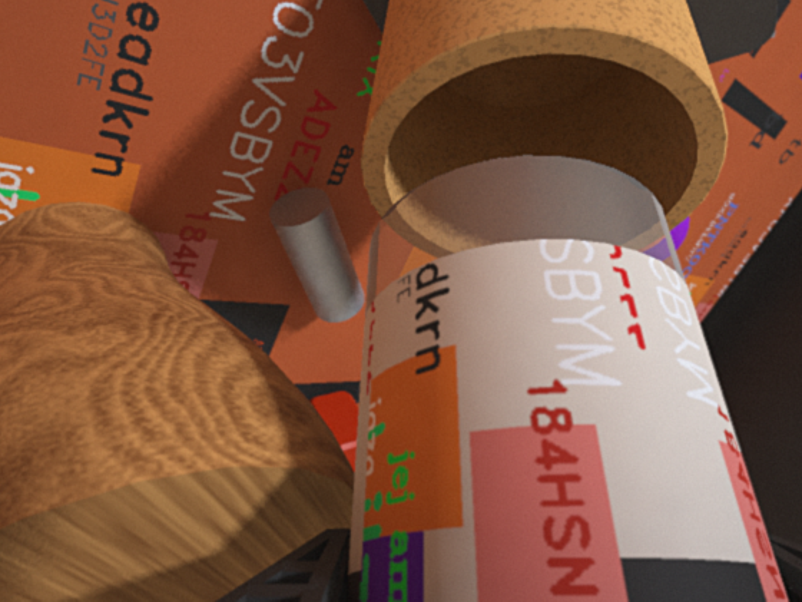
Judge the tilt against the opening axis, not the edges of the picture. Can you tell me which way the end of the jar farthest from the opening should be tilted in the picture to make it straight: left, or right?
Left
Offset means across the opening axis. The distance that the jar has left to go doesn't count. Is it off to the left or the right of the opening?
left
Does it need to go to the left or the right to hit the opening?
right
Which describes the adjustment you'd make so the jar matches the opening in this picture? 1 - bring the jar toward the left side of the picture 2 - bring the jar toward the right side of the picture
2
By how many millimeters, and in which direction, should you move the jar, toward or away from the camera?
6 mm toward the camera
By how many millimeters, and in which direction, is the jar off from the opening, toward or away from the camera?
6 mm away from the camera
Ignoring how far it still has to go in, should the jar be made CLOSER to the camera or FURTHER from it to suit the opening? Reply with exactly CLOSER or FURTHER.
CLOSER
